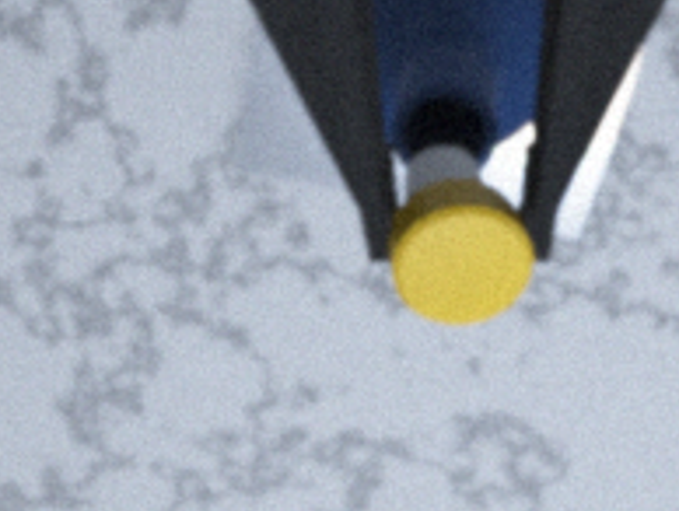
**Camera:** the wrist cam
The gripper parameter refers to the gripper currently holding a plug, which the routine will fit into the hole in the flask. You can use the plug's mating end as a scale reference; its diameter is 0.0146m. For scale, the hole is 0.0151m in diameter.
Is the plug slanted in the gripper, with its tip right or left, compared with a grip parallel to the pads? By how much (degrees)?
7° left
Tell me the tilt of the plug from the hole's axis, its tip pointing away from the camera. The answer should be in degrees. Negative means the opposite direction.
-4
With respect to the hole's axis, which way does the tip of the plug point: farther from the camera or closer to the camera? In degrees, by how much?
4° closer
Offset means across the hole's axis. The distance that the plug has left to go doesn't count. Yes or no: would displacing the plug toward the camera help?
Yes
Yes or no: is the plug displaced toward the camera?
No
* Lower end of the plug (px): (442, 181)
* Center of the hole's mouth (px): (445, 135)
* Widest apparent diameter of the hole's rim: 85 px
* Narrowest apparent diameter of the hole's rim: 77 px
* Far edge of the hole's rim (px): (443, 174)
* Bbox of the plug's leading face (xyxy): [403, 146, 481, 215]
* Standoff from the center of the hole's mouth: 13 mm
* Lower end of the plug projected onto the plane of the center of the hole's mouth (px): (443, 155)
